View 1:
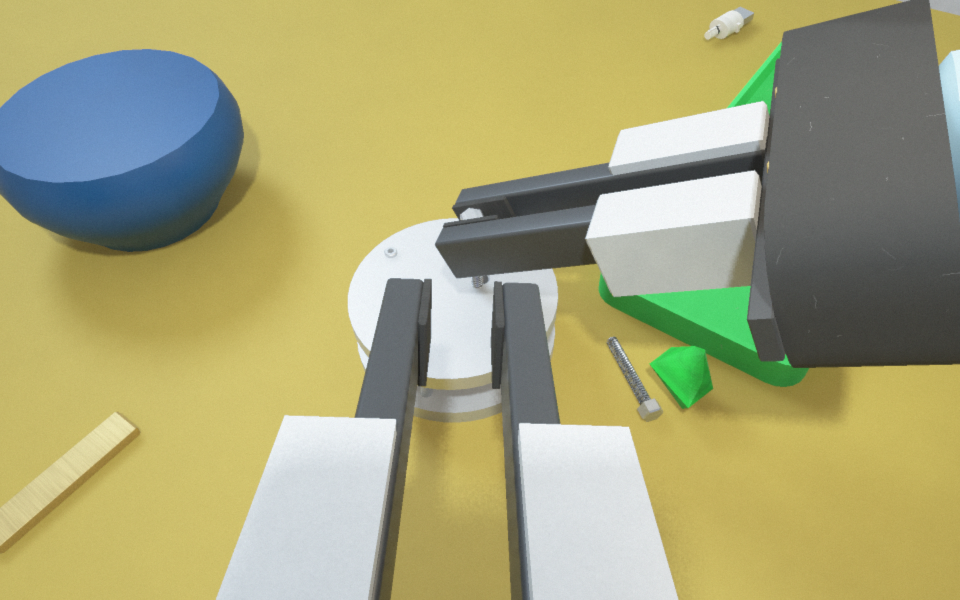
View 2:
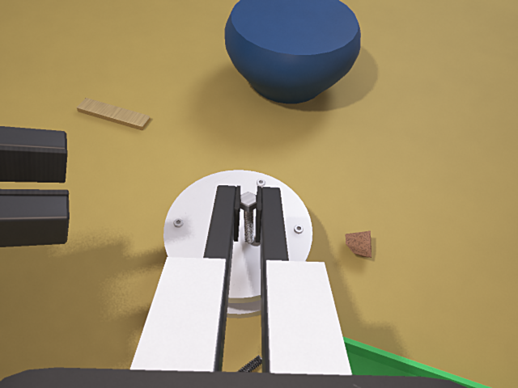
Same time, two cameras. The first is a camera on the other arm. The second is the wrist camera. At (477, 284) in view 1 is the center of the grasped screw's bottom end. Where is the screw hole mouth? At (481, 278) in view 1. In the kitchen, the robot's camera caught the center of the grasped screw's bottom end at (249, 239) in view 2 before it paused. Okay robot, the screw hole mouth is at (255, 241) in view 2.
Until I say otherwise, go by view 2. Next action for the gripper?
Shift the grasped screw 3.6 mm to the right. Then push it straight in.
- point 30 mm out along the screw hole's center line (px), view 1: (479, 223)
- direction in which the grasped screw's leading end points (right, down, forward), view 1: [0.05, 0.62, 0.78]
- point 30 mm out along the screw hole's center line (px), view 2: (258, 210)
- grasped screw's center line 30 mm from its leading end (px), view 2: (248, 208)
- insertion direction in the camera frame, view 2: [-0.04, 0.59, 0.80]
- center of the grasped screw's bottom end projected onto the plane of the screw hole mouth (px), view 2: (249, 240)
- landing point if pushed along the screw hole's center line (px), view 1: (477, 284)
